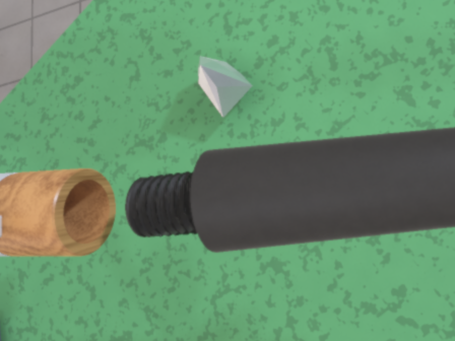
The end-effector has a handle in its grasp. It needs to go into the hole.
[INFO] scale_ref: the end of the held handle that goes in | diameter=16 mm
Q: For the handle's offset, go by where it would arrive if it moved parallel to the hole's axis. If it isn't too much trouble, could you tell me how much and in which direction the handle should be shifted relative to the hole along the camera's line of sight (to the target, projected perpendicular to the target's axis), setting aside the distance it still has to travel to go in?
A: 0.7 mm toward the camera
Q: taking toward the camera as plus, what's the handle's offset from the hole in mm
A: -0.7 mm
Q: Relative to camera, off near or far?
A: Far
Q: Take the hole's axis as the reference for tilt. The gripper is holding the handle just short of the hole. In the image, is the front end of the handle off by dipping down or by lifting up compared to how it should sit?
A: down
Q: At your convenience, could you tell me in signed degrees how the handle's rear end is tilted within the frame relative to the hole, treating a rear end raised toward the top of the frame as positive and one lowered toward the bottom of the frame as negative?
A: +3°
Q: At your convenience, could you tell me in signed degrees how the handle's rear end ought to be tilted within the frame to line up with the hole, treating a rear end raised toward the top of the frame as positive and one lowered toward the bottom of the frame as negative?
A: -3°
